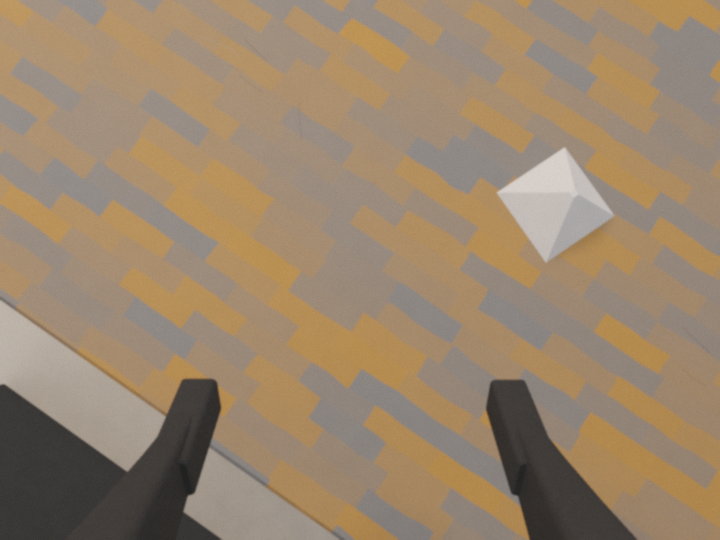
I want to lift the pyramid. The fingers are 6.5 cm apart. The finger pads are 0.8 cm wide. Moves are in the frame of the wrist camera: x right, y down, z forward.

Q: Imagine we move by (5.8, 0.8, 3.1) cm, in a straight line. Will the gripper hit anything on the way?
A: No

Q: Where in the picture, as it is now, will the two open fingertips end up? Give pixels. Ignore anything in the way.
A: (440, 397) and (655, 398)

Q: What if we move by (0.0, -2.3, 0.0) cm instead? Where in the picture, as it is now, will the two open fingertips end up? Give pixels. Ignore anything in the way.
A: (220, 297) and (487, 298)

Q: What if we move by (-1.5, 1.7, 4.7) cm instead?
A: (212, 411) and (406, 412)

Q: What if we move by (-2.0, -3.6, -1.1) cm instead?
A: (117, 241) and (410, 243)

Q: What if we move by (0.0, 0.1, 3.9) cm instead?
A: (252, 369) and (457, 370)

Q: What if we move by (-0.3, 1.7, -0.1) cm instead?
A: (207, 464) and (477, 464)
